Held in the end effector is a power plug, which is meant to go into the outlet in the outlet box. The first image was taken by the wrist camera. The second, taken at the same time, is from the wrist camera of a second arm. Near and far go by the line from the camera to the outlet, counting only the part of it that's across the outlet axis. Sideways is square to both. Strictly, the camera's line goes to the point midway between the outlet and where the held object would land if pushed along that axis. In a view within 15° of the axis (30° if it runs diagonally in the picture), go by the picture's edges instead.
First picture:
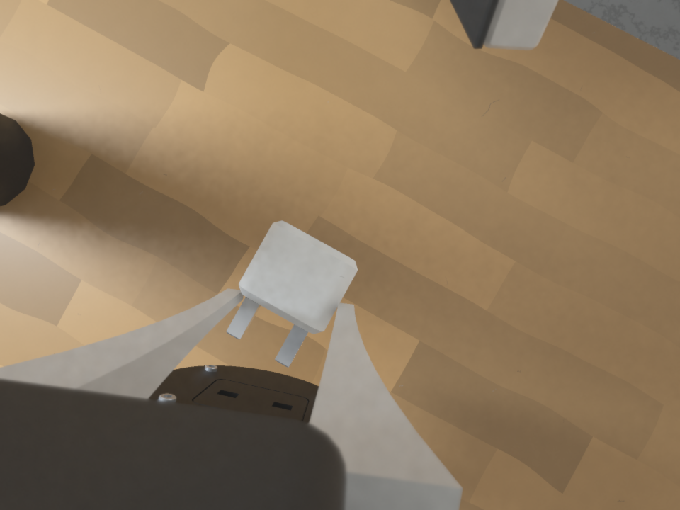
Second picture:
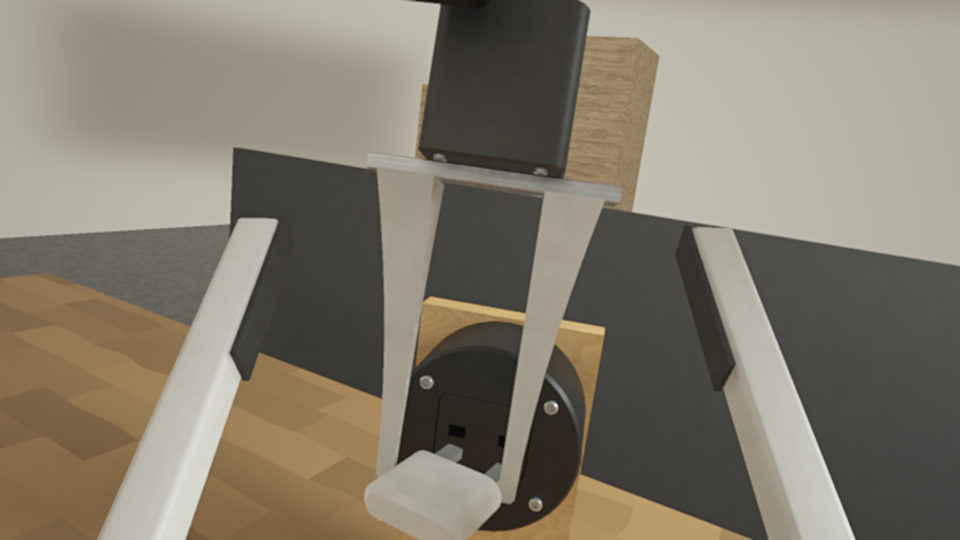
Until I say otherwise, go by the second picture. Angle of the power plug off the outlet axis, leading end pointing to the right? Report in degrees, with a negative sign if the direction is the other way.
16.2
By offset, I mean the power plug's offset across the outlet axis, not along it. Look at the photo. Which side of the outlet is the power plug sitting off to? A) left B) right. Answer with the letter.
B
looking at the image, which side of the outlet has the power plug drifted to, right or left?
right
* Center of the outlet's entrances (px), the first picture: (255, 399)
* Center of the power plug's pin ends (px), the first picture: (257, 349)
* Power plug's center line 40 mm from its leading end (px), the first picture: (307, 261)
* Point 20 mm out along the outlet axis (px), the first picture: (266, 349)
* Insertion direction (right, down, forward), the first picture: [-0.21, 0.98, -0.04]
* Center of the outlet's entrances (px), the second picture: (481, 436)
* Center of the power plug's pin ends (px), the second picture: (479, 460)
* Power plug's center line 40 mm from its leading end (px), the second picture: (422, 507)
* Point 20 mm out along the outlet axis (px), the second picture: (471, 458)
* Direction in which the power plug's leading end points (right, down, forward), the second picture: [0.48, -0.13, 0.87]
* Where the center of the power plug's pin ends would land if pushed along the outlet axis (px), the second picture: (489, 438)
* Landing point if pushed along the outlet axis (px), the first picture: (247, 398)
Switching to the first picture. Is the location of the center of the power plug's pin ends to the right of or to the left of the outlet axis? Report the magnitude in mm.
Left, 3.2 mm
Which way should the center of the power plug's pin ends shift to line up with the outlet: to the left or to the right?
Right
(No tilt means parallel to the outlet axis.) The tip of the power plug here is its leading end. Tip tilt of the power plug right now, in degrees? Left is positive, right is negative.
+16.8°
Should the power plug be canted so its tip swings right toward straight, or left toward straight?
Right
